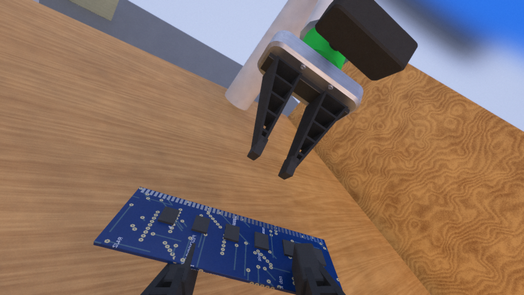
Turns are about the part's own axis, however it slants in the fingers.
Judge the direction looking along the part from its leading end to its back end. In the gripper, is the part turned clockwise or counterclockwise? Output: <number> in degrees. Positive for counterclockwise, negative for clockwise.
18

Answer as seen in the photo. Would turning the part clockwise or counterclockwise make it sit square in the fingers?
counterclockwise

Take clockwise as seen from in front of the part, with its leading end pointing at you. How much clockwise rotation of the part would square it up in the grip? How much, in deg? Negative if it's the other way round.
18
